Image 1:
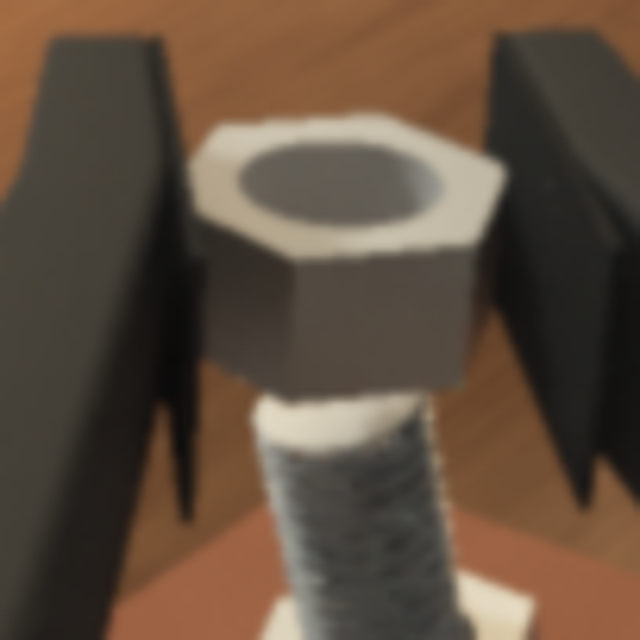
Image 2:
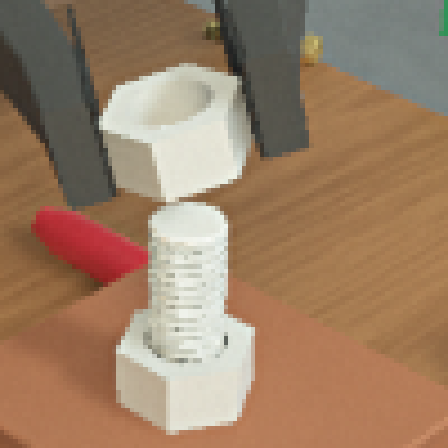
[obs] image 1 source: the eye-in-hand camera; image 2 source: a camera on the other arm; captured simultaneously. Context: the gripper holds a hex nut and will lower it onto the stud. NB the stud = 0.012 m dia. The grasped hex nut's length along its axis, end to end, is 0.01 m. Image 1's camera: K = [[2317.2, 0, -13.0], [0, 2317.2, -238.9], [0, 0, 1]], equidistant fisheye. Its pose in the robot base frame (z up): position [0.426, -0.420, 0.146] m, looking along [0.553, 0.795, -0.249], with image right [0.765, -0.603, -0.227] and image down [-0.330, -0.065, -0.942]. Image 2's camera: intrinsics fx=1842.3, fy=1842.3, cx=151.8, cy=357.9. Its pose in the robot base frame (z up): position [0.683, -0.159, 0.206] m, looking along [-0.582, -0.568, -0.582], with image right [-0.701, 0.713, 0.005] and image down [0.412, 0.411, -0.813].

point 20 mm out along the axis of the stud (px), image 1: (286, 137)
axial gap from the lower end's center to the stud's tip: 0.8 cm
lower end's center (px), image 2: (184, 162)
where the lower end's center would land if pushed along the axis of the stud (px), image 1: (351, 429)
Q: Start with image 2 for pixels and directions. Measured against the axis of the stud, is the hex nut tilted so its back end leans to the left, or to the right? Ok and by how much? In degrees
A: left, 13 degrees
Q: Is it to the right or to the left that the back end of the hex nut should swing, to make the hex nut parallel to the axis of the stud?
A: right
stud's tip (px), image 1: (339, 401)
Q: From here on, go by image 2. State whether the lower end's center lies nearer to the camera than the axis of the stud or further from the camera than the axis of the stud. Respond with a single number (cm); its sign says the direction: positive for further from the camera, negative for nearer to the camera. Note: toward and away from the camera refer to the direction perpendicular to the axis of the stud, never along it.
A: +0.4
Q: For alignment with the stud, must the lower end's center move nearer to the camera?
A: yes
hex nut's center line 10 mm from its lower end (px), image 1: (340, 185)
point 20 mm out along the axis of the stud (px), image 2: (191, 100)
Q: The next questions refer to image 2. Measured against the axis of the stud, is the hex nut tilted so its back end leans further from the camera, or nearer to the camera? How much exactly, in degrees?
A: nearer, 2 degrees
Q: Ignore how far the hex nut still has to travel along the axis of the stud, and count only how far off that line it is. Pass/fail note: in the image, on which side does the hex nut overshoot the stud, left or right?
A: Left
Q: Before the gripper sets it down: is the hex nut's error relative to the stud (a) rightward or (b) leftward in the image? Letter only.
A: b
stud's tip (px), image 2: (188, 221)
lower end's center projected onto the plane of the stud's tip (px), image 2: (183, 208)
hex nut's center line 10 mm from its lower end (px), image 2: (169, 103)
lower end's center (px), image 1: (331, 326)
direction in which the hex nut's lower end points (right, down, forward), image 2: [0.22, 0.78, 0.59]
